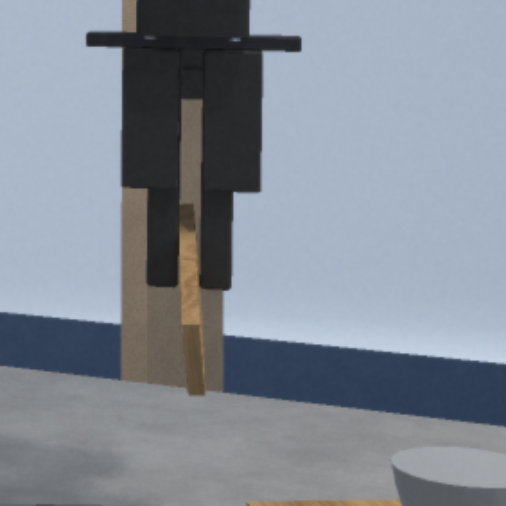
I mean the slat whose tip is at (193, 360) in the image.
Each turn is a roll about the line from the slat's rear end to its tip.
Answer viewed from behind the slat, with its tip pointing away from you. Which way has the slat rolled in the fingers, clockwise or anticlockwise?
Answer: Clockwise
